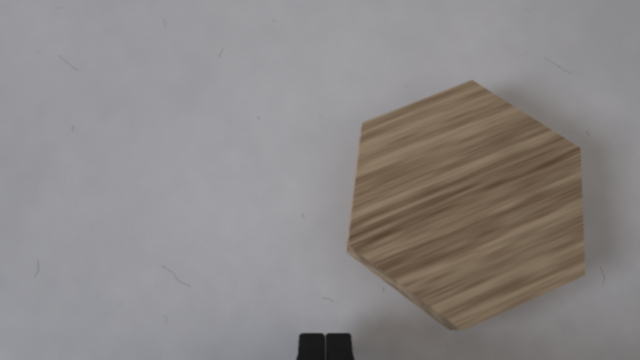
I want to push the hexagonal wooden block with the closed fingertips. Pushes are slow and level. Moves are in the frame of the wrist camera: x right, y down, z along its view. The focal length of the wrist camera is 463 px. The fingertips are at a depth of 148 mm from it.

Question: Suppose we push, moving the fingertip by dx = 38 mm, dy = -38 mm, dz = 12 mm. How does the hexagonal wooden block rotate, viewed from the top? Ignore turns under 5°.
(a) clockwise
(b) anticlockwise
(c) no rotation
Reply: c
